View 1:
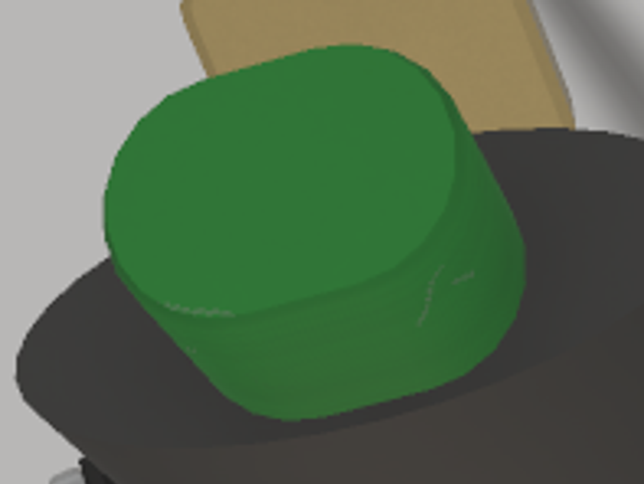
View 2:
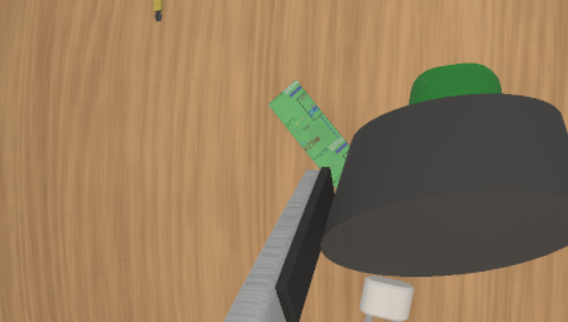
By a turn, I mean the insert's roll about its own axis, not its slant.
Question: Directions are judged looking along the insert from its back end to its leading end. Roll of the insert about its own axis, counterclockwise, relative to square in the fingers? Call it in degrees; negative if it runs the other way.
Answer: +8.4
